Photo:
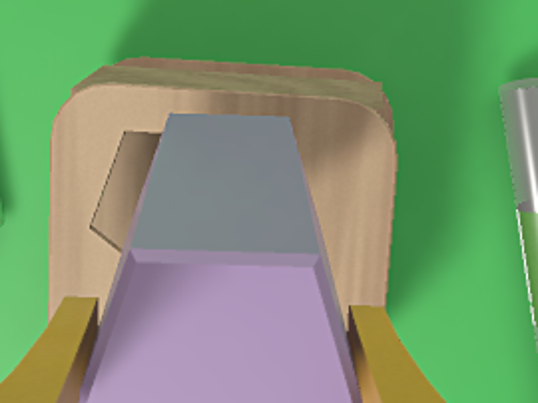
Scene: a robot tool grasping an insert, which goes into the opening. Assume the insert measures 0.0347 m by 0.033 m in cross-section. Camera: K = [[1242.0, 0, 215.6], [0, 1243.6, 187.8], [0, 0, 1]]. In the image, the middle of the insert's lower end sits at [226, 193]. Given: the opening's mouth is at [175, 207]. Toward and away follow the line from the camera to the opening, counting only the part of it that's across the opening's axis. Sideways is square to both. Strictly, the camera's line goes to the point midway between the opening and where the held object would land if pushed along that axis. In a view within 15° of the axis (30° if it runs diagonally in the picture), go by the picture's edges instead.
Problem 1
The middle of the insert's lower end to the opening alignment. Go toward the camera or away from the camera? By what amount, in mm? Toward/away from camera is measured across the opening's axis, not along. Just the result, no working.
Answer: Away, 12.6 mm
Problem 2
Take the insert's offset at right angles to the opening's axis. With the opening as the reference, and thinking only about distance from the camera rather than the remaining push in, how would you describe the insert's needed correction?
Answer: Further from the camera
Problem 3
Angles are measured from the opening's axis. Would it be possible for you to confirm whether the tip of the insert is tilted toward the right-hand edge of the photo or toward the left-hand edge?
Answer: It is tilted toward the left-hand edge.
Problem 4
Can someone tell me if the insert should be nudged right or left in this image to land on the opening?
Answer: It should be nudged left.
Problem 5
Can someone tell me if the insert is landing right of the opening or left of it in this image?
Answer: It's landing right of it.
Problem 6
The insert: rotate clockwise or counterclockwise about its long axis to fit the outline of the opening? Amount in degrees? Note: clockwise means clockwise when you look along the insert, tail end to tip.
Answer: Clockwise, 1 degree
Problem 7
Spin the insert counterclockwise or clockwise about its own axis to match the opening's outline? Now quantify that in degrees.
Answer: Clockwise, 1 degree
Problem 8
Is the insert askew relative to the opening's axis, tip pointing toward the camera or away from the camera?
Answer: Away
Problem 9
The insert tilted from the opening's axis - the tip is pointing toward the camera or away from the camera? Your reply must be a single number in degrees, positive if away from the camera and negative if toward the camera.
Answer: +3
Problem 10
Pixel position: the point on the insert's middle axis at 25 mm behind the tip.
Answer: [225, 230]
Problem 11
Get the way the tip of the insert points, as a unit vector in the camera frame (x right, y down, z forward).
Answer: [0.02, -0.24, 0.97]
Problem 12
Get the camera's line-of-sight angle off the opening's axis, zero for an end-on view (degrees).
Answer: 17 degrees
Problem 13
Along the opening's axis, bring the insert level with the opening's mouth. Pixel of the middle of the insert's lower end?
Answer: [237, 170]
